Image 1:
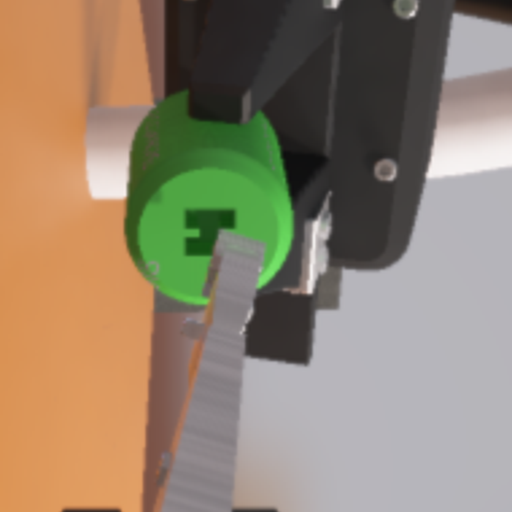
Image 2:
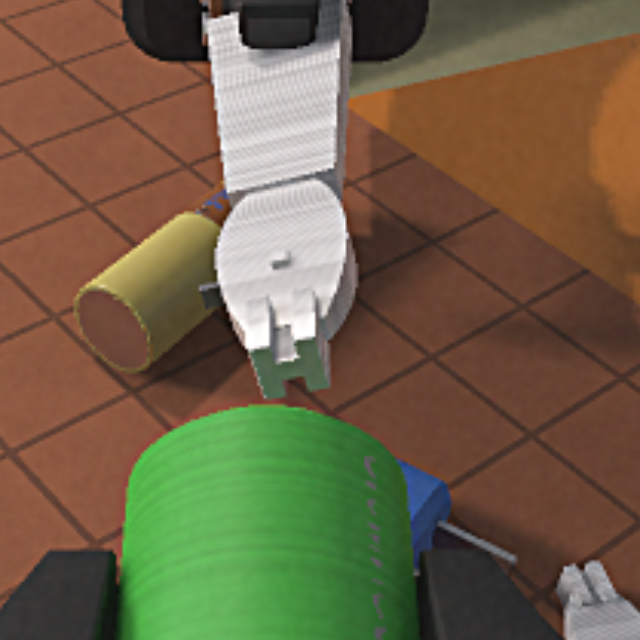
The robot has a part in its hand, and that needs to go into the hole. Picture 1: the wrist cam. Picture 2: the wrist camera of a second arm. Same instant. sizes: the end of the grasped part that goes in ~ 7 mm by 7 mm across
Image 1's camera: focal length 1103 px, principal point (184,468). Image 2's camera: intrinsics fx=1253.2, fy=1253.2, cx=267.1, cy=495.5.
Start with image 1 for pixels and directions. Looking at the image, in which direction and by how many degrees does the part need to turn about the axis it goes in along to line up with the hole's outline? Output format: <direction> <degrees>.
counterclockwise 14.6
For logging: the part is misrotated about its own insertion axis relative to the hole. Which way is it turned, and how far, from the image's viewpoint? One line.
clockwise 14.6 degrees
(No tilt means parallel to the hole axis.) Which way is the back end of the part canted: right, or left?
It's canted left.
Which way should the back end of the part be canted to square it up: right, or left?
It should be canted right.
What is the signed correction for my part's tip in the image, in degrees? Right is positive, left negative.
-7.9°
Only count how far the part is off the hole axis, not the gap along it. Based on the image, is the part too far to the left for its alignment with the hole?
No
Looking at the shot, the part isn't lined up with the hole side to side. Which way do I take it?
Left
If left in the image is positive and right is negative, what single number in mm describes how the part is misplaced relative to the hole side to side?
-4 mm
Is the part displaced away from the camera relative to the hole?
No
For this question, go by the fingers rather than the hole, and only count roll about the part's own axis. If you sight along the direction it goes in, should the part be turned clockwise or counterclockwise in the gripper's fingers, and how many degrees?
Counterclockwise, 14.5 degrees
